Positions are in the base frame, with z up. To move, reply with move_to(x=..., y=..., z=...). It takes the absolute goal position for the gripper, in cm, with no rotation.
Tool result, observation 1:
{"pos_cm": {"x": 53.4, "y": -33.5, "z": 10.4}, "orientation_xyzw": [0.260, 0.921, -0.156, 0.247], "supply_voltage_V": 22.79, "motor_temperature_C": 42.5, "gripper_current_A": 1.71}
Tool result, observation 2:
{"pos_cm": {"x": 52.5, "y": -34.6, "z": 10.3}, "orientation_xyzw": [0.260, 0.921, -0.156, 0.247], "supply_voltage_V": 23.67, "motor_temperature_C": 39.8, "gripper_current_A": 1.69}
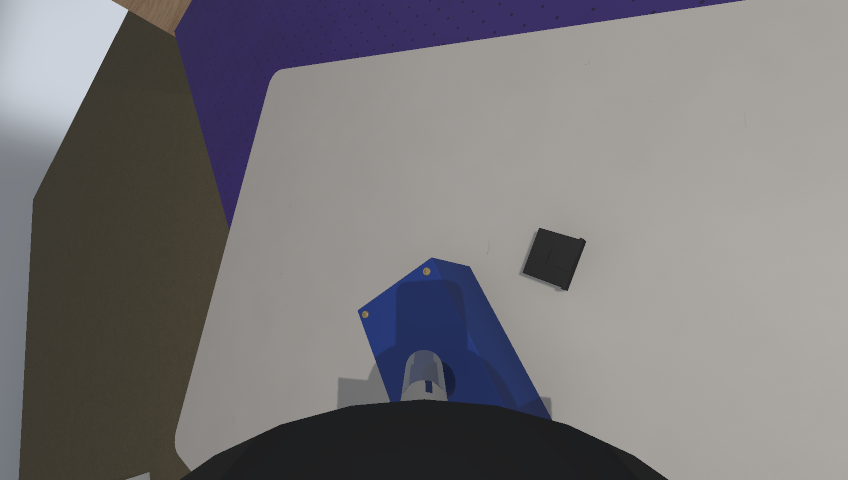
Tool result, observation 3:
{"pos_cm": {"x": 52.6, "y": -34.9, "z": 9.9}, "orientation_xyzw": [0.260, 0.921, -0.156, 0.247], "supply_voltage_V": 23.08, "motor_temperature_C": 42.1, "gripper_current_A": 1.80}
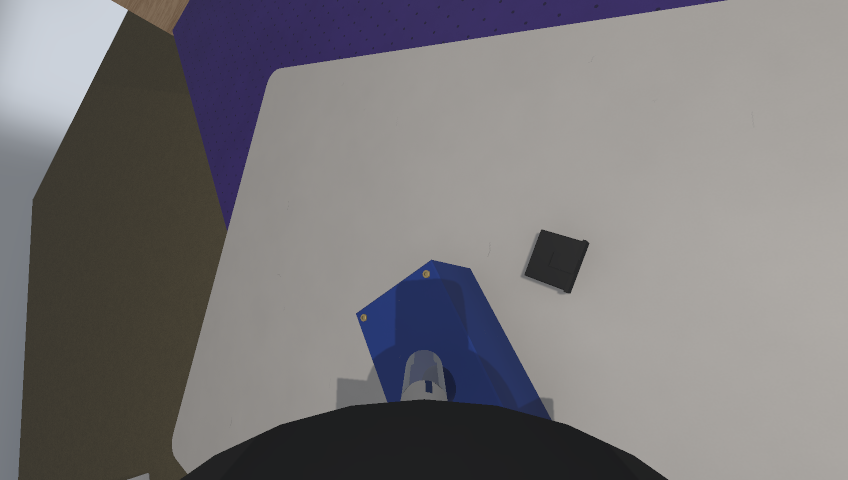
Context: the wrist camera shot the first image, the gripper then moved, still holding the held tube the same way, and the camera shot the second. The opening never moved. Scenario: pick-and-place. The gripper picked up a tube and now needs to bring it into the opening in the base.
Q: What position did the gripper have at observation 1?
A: {"x": 53.4, "y": -33.5, "z": 10.4}
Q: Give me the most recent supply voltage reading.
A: 23.08 V
